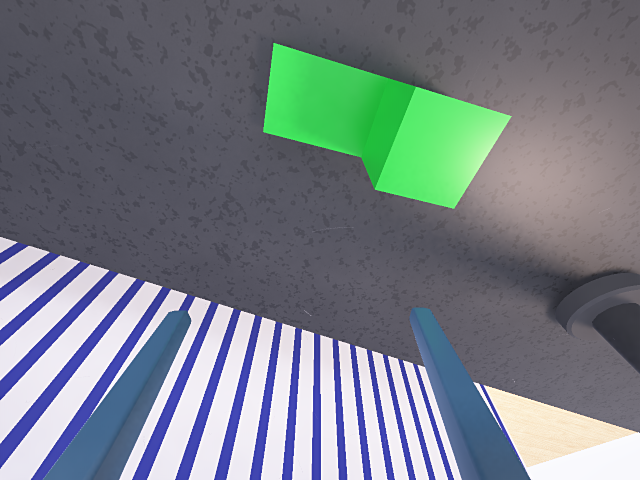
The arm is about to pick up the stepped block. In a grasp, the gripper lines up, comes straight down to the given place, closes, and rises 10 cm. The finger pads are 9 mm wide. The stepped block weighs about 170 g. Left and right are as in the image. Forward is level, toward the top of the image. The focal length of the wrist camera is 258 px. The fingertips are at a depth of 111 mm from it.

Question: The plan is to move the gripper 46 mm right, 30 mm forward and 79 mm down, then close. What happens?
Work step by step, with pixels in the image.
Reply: Open fingertips: (302, 179) and (458, 177)
Their height above the table: 45 mm
Way in: clear.
The fingers overlap it by 21 mm from their tips.
They meet a corner or a slope.
That's too steep for friction to hold.
Answer: It slips out as the fingers close.

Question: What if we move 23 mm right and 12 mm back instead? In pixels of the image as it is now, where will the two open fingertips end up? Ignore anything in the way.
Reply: (246, 332) and (455, 329)

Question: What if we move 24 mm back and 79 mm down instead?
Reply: (243, 249) and (373, 247)

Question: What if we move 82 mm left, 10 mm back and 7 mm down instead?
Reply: (28, 317) and (227, 315)

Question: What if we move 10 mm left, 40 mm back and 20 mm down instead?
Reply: (206, 331) and (369, 330)

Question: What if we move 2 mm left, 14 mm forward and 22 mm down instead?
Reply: (195, 258) and (398, 255)

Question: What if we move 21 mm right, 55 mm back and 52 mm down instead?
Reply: (270, 306) and (402, 305)

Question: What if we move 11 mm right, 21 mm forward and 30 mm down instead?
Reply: (225, 235) and (424, 233)

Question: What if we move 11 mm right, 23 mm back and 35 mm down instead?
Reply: (243, 293) and (404, 291)
